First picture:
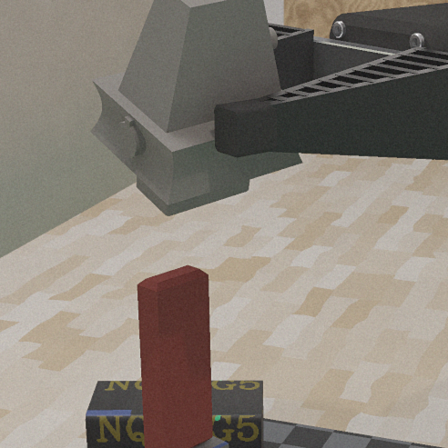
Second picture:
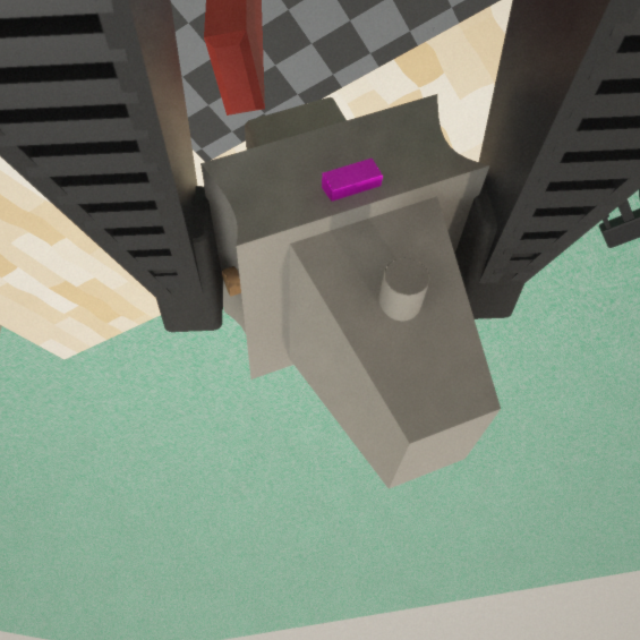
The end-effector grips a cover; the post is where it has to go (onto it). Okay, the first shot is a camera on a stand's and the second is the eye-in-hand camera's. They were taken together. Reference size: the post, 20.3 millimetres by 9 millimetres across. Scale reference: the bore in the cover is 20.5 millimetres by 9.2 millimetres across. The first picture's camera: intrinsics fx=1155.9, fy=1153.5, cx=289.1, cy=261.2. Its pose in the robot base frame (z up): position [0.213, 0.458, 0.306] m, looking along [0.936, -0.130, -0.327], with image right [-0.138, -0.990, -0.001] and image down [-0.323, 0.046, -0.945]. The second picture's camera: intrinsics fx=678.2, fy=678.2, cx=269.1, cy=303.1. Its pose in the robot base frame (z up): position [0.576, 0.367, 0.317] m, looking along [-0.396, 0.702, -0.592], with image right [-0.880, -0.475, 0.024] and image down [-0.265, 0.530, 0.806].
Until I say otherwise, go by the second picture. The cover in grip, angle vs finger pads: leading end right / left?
left

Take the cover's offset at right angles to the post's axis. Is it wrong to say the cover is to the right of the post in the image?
No

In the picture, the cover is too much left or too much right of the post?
Too much right

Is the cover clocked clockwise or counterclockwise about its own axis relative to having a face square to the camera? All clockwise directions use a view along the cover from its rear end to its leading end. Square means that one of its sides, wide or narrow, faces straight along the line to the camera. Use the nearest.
clockwise

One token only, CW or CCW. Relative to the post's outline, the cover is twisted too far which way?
CW

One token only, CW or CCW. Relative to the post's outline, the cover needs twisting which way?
CCW

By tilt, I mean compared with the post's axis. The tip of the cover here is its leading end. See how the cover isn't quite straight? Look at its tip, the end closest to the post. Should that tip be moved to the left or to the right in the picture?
Right

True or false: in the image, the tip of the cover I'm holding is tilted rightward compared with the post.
False

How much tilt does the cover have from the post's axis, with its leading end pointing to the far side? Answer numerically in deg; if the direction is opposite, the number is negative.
-5

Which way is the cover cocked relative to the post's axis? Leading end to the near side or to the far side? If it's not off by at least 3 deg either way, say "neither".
near side

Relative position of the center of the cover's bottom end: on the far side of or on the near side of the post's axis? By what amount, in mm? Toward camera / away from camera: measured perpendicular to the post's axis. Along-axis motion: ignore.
1 mm to the near side
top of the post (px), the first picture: [173, 273]
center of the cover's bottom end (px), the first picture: [192, 188]
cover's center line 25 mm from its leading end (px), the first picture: [200, 112]
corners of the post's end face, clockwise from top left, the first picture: [145, 278], [187, 264], [199, 268], [157, 282]
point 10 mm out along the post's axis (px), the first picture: [171, 241]
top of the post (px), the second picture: [235, 80]
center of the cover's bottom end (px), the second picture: [289, 163]
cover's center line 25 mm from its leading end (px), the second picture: [342, 264]
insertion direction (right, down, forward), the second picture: [-0.02, -0.81, 0.59]
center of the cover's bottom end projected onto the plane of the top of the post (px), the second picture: [283, 73]
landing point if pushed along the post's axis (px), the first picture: [195, 282]
